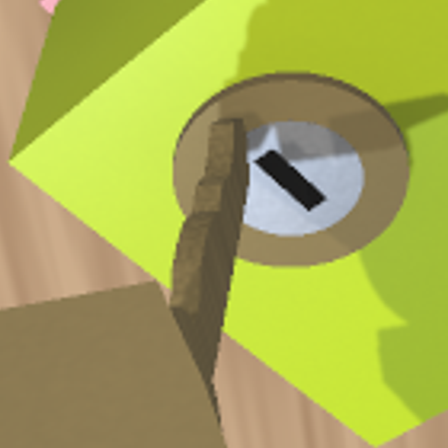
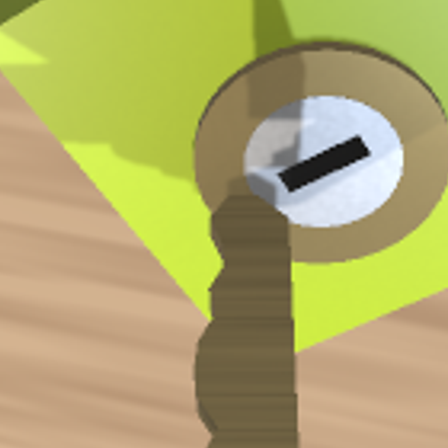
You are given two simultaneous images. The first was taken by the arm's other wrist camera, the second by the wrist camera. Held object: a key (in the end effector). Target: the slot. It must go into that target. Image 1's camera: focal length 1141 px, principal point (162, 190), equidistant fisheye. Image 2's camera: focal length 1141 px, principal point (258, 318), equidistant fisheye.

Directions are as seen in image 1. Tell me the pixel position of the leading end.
(233, 129)
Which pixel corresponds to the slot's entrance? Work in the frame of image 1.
(290, 180)
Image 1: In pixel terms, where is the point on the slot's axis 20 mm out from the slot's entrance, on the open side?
(293, 329)
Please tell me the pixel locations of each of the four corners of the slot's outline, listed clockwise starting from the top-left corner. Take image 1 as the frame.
(252, 161), (272, 147), (328, 198), (308, 211)
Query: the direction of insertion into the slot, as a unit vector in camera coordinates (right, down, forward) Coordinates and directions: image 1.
[0.07, -0.63, 0.78]
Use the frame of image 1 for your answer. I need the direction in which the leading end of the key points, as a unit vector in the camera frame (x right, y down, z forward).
[0.17, -0.64, 0.75]
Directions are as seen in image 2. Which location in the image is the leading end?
(243, 203)
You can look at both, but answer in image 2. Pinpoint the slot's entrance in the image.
(323, 163)
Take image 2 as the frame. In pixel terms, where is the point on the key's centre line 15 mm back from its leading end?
(243, 330)
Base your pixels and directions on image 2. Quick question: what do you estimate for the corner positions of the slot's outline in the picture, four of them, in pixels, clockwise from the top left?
(276, 173), (358, 134), (371, 154), (290, 192)
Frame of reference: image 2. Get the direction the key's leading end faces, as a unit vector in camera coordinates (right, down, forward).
[-0.01, -0.75, 0.66]
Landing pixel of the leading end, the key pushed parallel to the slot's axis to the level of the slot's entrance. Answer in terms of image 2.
(243, 202)
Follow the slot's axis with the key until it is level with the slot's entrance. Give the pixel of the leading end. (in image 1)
(233, 127)
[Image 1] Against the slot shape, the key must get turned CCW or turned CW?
CCW
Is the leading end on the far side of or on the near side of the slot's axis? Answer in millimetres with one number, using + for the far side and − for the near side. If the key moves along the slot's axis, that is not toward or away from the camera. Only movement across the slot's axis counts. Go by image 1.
-6.1
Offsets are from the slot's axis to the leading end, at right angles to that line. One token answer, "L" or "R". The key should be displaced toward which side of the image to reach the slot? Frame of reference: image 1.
R
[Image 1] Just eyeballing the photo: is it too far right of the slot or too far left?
It's too far left.
